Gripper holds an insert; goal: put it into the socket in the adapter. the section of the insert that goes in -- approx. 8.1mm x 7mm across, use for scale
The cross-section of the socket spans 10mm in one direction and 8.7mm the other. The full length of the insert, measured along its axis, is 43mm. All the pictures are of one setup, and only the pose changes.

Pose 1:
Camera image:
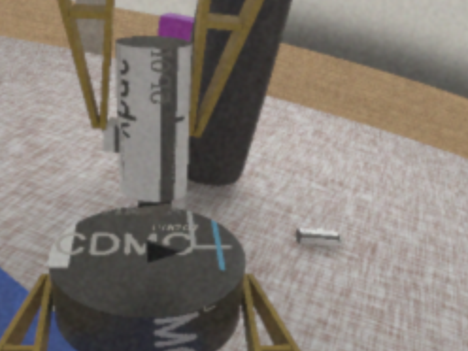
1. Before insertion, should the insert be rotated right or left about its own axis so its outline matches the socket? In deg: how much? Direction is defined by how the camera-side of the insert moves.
right, 15°
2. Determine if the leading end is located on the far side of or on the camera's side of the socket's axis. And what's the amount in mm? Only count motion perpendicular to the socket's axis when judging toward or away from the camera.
0 mm
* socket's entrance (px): (159, 250)
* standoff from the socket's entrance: 9 mm

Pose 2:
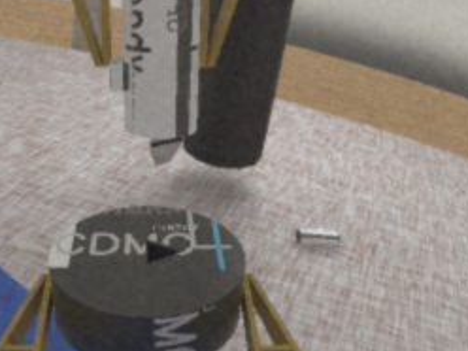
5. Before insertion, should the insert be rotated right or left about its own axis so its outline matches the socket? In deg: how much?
0°
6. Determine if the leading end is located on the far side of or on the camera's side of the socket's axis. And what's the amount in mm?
0 mm
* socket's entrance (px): (159, 250)
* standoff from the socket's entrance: 24 mm

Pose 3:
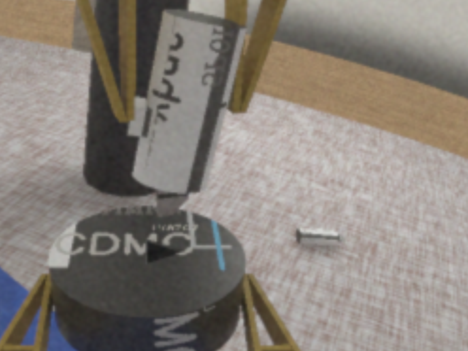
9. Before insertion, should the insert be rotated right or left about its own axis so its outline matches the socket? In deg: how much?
left, 1°
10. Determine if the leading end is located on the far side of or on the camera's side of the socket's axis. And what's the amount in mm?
camera's side, 11 mm
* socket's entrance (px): (159, 250)
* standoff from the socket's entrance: 16 mm
